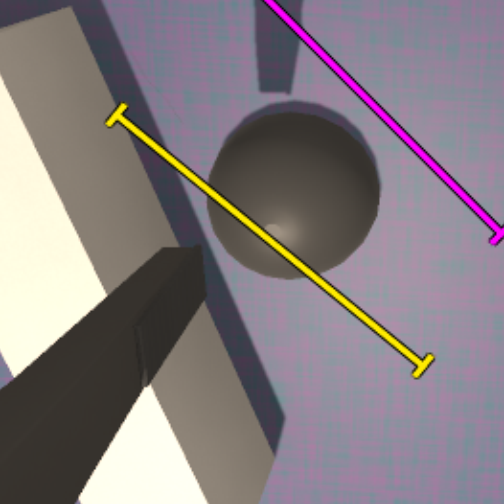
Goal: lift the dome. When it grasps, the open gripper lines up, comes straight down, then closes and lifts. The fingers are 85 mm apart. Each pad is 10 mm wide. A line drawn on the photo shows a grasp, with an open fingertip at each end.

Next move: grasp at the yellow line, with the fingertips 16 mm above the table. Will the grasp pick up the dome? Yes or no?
No
